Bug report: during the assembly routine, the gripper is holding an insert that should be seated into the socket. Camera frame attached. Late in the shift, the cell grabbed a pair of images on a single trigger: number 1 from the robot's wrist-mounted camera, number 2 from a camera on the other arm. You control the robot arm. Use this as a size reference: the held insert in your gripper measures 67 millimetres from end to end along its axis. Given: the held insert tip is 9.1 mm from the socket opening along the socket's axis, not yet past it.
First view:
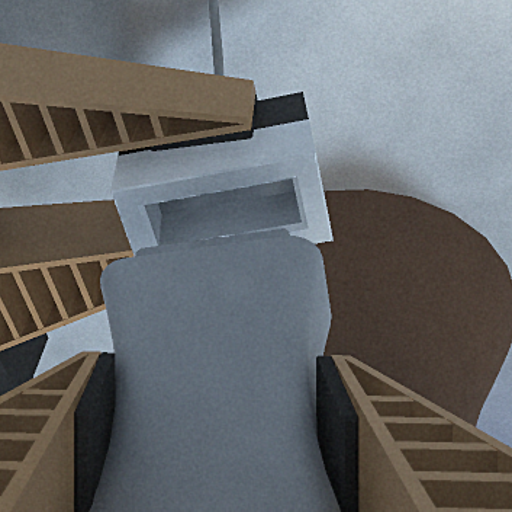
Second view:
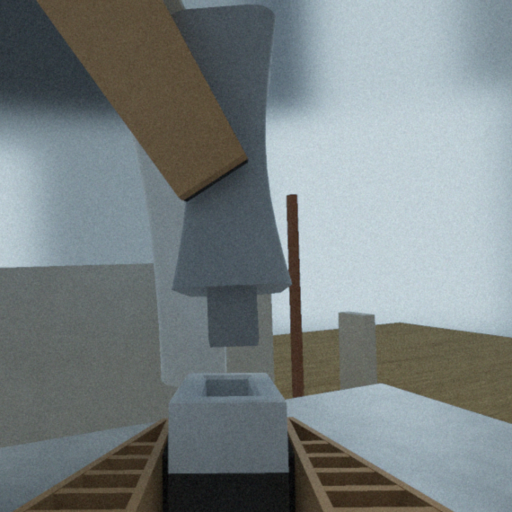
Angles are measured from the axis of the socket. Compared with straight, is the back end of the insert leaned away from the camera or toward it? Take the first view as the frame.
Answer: Toward the camera
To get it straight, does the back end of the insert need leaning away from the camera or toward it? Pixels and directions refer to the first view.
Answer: Away from the camera
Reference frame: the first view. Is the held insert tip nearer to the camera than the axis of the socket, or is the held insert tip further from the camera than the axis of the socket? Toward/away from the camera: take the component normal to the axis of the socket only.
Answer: further
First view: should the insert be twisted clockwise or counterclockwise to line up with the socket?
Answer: counterclockwise
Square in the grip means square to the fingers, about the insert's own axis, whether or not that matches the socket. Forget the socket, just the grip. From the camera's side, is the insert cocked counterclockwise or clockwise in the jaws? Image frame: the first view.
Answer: counterclockwise
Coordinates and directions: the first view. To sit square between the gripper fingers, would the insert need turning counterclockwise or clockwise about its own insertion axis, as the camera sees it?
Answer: Clockwise
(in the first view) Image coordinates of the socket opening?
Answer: (223, 217)
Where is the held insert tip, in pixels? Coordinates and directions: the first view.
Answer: (216, 258)
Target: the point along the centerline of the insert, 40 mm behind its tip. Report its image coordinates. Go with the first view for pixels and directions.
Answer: (216, 449)
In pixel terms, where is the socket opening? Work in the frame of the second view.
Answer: (227, 384)
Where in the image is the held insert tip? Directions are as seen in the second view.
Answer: (235, 342)
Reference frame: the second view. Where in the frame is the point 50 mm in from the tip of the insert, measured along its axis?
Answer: (226, 126)
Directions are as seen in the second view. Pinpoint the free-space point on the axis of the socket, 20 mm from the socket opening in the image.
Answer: (226, 293)
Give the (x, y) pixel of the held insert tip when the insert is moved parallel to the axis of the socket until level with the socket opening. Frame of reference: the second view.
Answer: (236, 385)
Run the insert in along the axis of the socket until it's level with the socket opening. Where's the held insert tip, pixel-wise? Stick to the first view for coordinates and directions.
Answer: (216, 226)
